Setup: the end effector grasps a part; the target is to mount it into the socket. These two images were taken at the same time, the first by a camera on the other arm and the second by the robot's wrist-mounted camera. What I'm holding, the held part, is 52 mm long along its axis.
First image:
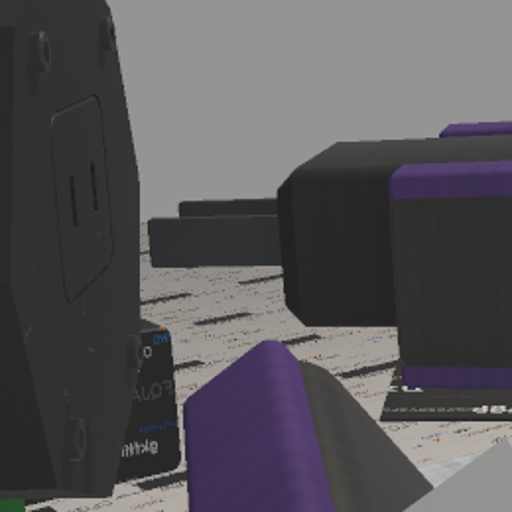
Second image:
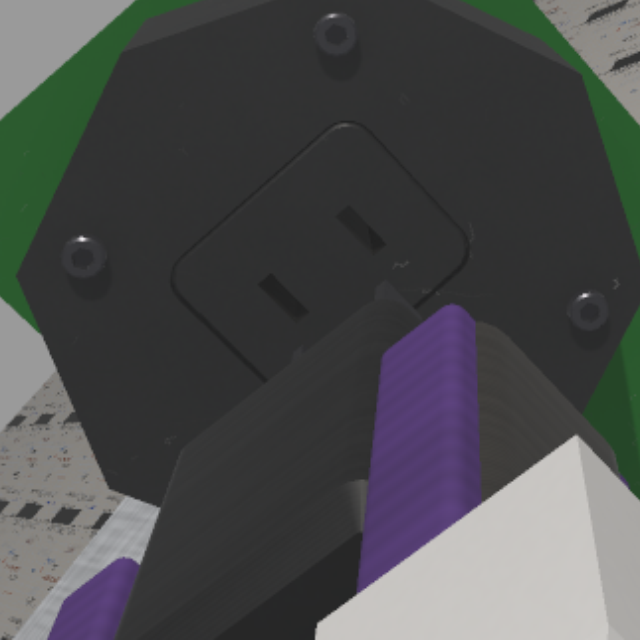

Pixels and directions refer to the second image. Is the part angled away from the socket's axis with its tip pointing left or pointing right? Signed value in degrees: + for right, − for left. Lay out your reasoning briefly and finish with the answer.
Tip at [357, 333]
30 mm back along its center line: [333, 497]
If it were straight, that would be at [374, 465]
The difference has a component of 44.5 px left
At about 10.99 px/mm, that's 44.5 / 10.99 = 4.0 mm
Its tail end leans asin(4.0 / 30) = 8° that way, so its tip points right
So: 8

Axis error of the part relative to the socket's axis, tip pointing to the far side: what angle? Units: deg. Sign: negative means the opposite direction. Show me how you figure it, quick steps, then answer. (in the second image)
Tip at [357, 333]
30 mm back along its center line: [333, 497]
If it were straight, that would be at [374, 465]
The difference has a component of 28.4 px to the far side
At about 9.99 px/mm, that's 28.4 / 9.99 = 2.8 mm
Its tail end leans asin(2.8 / 30) = 5° that way, so its tip points to the near side
So: -5

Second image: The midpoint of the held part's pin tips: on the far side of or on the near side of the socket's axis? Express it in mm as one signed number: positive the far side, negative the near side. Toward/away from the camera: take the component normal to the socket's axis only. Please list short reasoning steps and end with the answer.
The second image: tip at [357, 333], socket at [322, 264]
The first image: tip at [165, 233], socket at [84, 194]
Let g be the gap along the axis, d the offset away from the second image's camera, and s the offset to the right in the second image
s ≈ 3.4 mm
In the second image it looks 8.1 mm out along the axis: 0.35 g + 0.94 d - 0.03 s = 8.1
In the first image it looks 10.6 mm out along the axis: 0.97 g - 0.11 d + 0.2 s = 10.6
Solving: g = 10.8 mm, d = 4.7 mm
So: 4.7

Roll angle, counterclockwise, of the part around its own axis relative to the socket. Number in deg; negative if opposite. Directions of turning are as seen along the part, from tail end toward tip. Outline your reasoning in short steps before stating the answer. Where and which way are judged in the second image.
Across its tip, its midline runs from [339, 314] to [375, 351]
Matched to the socket, that would run from [339, 314] to [375, 351]
So it's rolled about 0°
So: 0
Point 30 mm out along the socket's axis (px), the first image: [307, 181]
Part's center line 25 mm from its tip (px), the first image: [349, 228]
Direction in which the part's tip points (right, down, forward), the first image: [-0.94, 0.05, 0.34]
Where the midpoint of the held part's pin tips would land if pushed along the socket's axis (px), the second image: [353, 298]
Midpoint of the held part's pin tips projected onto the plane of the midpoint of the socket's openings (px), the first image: [87, 237]

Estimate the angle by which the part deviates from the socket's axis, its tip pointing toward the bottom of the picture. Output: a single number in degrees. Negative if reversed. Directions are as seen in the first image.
-1
